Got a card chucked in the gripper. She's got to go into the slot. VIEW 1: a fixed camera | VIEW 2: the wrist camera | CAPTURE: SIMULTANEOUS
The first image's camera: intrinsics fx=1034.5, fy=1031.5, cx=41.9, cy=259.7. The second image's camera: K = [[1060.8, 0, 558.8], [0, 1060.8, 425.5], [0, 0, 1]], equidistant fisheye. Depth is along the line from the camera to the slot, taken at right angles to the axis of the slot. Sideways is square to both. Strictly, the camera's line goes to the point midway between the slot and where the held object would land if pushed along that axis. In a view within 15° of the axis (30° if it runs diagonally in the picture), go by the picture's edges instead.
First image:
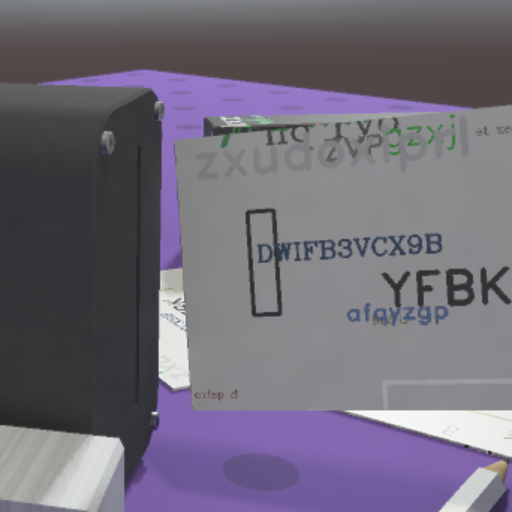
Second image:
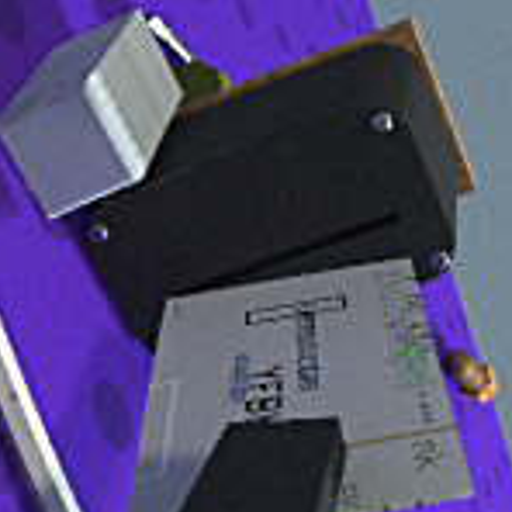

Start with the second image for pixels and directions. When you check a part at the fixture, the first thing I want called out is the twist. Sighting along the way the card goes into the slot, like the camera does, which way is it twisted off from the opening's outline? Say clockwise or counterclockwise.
clockwise
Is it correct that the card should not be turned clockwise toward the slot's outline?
Yes
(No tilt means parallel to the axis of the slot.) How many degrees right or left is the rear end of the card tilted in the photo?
7° right.
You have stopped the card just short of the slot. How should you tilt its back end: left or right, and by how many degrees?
Left, 7°
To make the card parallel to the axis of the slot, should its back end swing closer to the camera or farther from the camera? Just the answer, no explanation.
farther
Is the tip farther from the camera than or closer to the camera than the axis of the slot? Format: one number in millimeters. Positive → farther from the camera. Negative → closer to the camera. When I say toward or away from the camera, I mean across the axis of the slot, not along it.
0
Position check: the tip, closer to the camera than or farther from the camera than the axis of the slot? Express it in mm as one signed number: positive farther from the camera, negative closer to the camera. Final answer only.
0
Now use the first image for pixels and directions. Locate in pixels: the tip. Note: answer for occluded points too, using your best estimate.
(183, 275)
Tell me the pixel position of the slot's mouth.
(138, 281)
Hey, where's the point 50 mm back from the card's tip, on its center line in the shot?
(452, 261)
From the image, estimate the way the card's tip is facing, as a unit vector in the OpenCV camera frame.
[-0.92, 0.06, 0.39]
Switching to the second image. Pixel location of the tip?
(287, 279)
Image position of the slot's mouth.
(283, 257)
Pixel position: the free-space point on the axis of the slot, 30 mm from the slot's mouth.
(262, 325)
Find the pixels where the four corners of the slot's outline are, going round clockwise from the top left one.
(173, 292), (396, 211), (400, 221), (178, 301)
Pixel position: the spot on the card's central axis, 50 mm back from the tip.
(290, 399)
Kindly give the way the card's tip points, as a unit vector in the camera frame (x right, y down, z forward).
[-0.23, -0.54, 0.81]
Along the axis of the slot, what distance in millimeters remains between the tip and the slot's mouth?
9 mm
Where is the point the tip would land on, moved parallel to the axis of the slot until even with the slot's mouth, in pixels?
(293, 261)
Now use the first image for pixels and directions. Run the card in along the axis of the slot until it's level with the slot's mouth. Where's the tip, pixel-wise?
(140, 271)
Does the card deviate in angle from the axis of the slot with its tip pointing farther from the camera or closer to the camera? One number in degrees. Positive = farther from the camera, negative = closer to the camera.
3
